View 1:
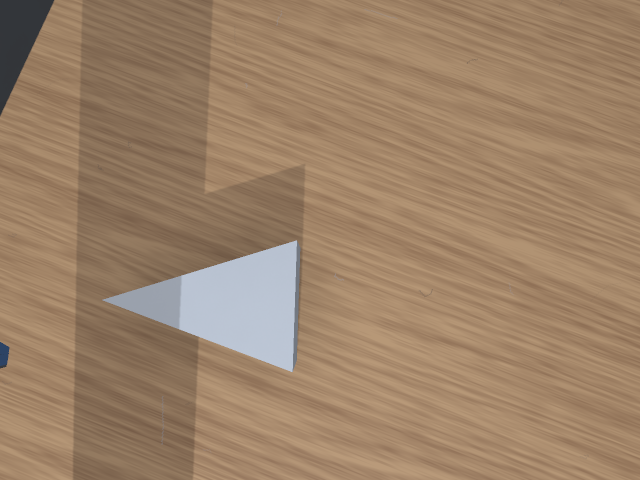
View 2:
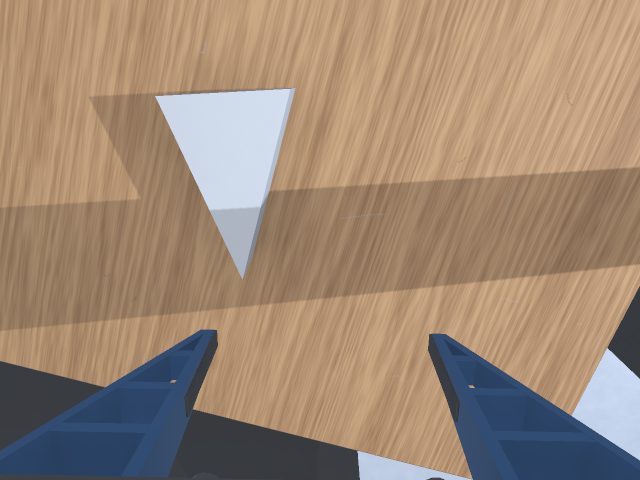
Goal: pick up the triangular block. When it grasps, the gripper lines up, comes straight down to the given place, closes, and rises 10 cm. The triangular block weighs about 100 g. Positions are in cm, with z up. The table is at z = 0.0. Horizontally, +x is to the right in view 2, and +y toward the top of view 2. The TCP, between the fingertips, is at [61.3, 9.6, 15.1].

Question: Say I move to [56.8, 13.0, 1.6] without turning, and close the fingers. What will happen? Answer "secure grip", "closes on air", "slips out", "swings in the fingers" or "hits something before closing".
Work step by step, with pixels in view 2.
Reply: Open fingertips: [179, 154] and [295, 156]
Their height above the table: 1.6 cm
Way in: clear.
The fingers overlap it by 2.3 cm from their tips.
Width at the pads: 4.2 cm
Once gripped, the pads press on it about 20° from head-on.
Weight: about 100 g
Center of mass: [236, 154], 0.1 cm horizontally from the middle of where it's gripped
The pads can hold that.
Answer: secure grip
